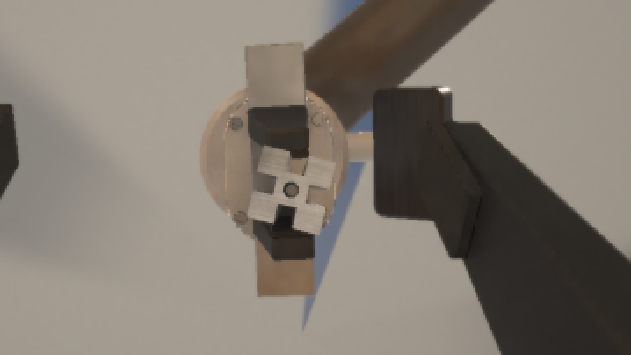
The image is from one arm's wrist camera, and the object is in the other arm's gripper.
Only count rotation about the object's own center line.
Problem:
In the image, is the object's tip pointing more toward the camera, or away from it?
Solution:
toward

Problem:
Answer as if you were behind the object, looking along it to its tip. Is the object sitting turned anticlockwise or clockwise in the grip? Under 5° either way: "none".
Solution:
anticlockwise

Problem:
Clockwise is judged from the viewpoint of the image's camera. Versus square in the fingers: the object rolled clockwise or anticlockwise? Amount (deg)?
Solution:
16° clockwise
